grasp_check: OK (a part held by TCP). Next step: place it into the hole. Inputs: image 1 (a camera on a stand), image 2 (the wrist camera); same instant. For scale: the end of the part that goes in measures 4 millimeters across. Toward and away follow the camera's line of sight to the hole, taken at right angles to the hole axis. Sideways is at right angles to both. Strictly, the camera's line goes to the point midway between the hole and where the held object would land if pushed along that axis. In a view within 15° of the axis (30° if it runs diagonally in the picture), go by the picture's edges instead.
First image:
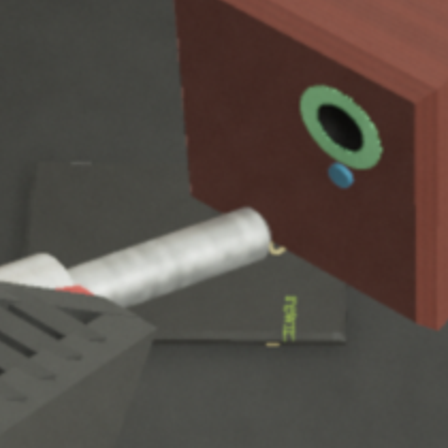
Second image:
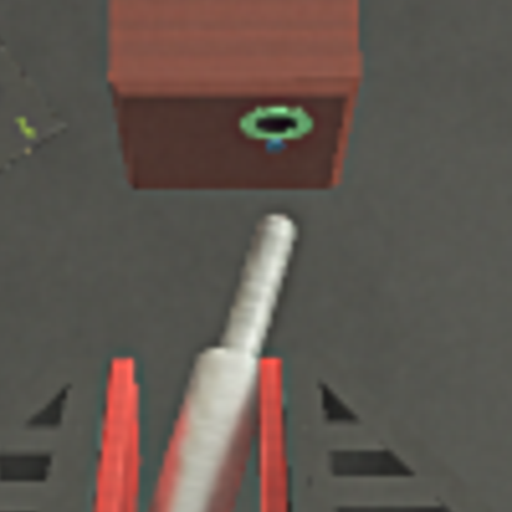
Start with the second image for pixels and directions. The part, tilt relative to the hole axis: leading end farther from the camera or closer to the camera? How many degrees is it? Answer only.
Farther, 15°
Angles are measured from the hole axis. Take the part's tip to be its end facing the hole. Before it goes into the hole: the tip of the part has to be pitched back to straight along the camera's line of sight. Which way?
Toward the lens
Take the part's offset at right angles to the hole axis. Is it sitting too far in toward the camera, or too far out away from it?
Too far out away from it
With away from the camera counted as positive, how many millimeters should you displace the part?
-2.5 mm
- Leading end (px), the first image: (259, 231)
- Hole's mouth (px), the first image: (340, 127)
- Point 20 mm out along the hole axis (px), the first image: (171, 290)
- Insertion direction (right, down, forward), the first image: [0.58, -0.65, 0.50]
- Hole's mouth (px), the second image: (276, 124)
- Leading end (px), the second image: (278, 223)
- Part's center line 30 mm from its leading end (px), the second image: (200, 479)
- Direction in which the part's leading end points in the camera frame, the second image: [0.25, -0.82, 0.51]
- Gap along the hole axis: 10.1 mm
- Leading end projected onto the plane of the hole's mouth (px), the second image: (276, 134)
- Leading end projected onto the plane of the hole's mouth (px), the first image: (342, 151)
